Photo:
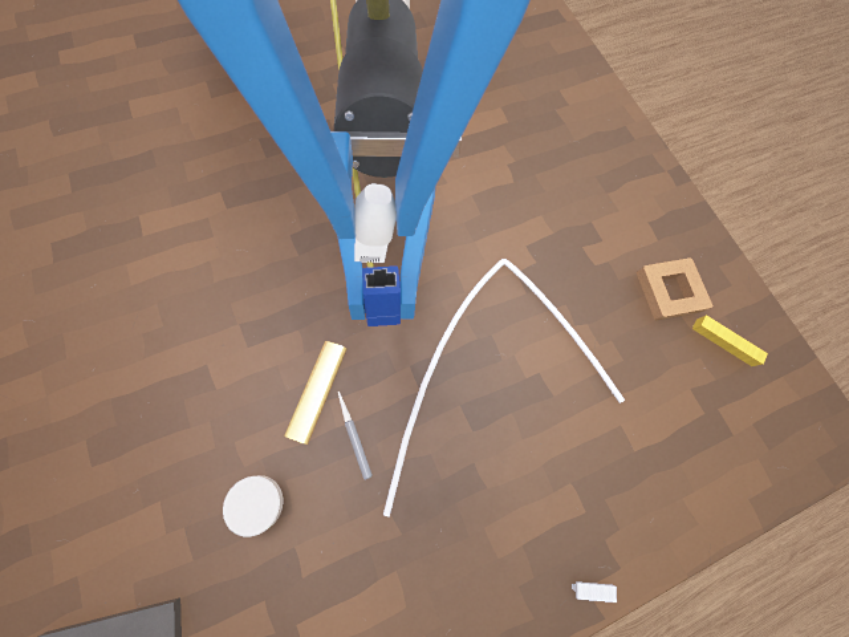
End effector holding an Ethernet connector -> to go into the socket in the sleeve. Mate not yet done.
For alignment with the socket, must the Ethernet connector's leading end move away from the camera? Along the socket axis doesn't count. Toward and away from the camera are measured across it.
no

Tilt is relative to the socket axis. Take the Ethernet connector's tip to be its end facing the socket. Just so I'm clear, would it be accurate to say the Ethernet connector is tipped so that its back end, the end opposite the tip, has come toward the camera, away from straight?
Yes

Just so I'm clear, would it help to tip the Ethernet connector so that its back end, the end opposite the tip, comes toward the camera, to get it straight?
No

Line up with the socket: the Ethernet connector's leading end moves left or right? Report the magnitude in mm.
right, 4 mm

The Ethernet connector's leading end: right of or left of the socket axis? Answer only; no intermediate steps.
left

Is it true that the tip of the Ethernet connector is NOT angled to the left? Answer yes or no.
no

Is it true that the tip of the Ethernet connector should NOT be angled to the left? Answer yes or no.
yes

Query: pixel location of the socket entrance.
(381, 280)

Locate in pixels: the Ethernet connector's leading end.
(369, 255)

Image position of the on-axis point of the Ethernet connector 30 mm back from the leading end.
(377, 202)

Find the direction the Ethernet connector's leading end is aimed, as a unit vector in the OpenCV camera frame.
[-0.21, 0.47, 0.86]

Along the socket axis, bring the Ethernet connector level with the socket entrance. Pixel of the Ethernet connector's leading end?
(370, 270)
